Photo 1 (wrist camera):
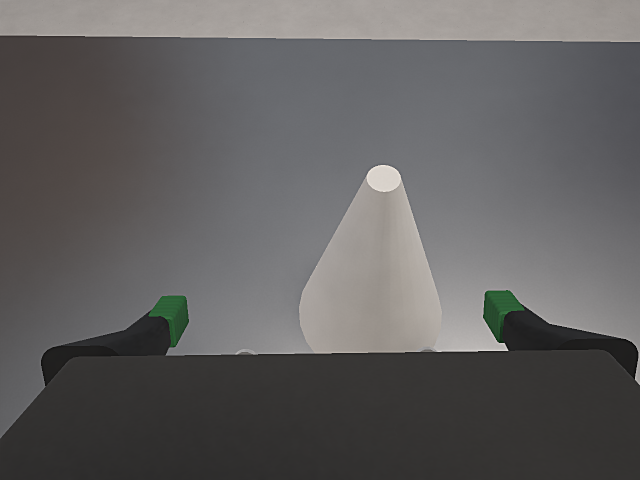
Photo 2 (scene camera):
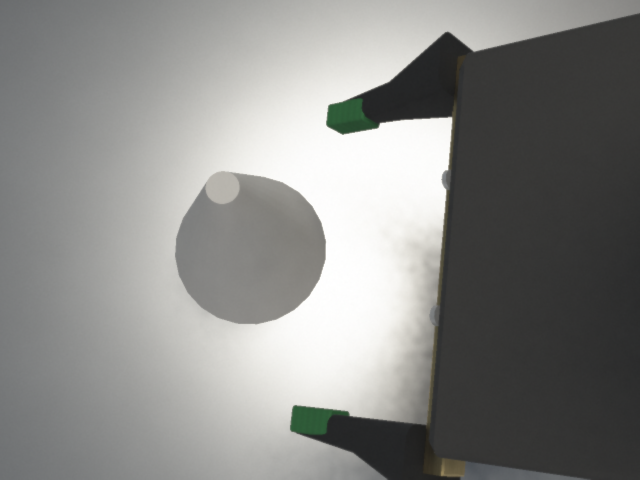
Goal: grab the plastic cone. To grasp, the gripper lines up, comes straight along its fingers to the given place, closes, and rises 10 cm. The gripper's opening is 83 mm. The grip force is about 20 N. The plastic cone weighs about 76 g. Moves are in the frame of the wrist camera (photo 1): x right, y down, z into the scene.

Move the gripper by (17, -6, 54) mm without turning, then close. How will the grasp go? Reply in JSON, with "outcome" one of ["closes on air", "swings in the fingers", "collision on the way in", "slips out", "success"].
{"outcome": "success"}
